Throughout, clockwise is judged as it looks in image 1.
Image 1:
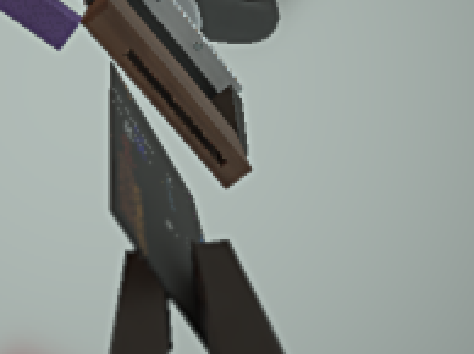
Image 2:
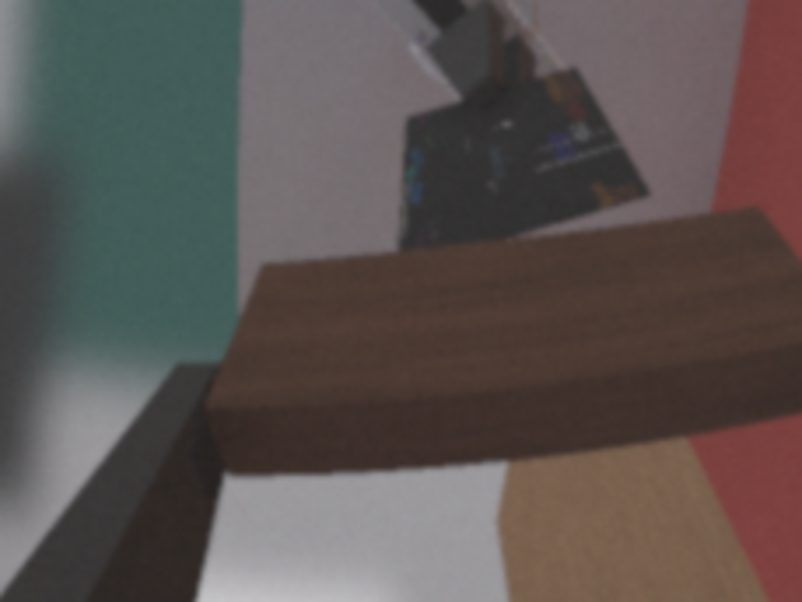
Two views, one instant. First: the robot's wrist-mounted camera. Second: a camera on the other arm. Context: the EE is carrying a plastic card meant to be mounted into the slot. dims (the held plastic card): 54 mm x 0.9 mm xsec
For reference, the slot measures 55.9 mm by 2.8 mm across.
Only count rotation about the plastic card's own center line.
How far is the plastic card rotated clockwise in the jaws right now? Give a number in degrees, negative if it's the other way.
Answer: -23
